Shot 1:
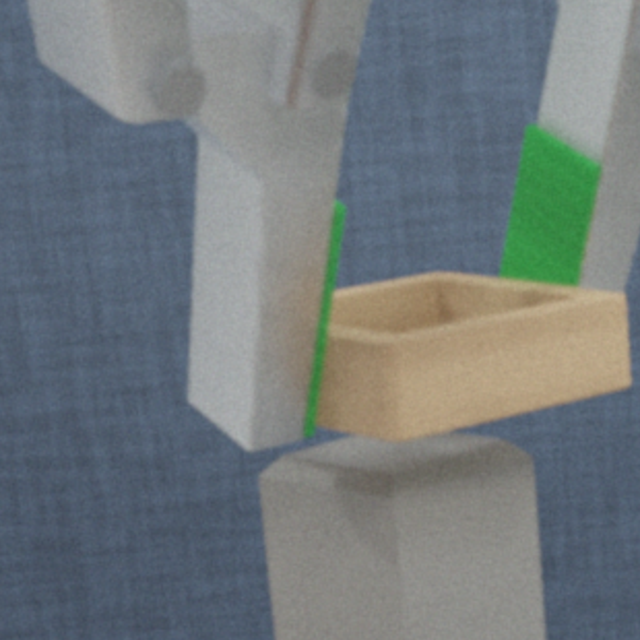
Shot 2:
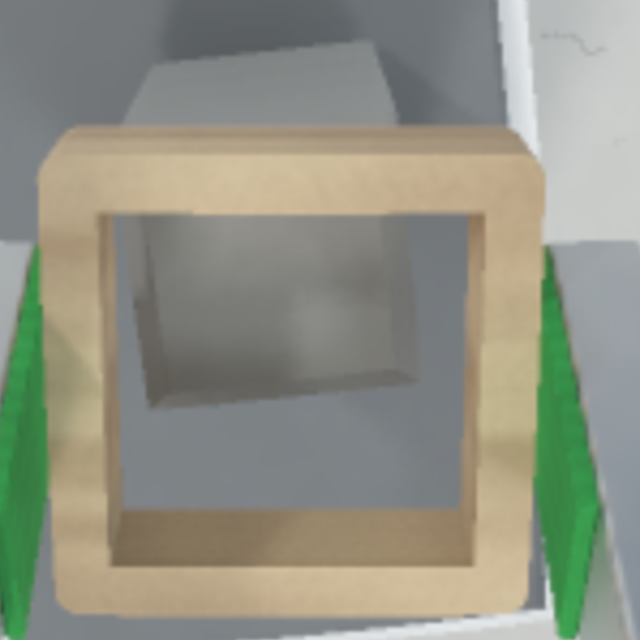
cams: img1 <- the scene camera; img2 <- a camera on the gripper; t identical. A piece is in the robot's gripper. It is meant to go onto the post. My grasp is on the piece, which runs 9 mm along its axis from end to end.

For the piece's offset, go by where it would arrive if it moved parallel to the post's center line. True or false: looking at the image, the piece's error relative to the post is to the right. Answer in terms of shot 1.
True
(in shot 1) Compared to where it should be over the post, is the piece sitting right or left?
right
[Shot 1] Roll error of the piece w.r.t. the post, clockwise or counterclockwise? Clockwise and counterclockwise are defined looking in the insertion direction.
Clockwise
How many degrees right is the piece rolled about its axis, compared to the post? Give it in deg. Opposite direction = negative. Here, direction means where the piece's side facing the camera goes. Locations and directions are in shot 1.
-6
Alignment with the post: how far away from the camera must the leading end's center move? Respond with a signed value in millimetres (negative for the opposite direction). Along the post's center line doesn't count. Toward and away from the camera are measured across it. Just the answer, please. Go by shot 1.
2.1
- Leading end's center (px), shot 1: (425, 396)
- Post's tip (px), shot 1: (394, 447)
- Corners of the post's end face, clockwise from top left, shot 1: (283, 455), (396, 424), (505, 439), (392, 473)
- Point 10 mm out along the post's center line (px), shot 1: (386, 350)
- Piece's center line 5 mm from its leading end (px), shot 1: (420, 347)
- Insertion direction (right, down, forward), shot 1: [0.05, 0.95, 0.30]
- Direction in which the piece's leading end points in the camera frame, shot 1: [0.05, 0.95, 0.30]
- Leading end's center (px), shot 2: (291, 350)
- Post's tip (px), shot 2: (269, 272)
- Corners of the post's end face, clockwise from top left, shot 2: (139, 173), (372, 147), (395, 369), (169, 392)
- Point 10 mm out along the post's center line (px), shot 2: (267, 315)
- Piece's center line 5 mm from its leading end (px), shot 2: (291, 374)
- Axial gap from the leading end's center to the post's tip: 5.5 mm
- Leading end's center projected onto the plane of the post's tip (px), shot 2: (291, 325)
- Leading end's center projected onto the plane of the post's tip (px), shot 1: (429, 449)
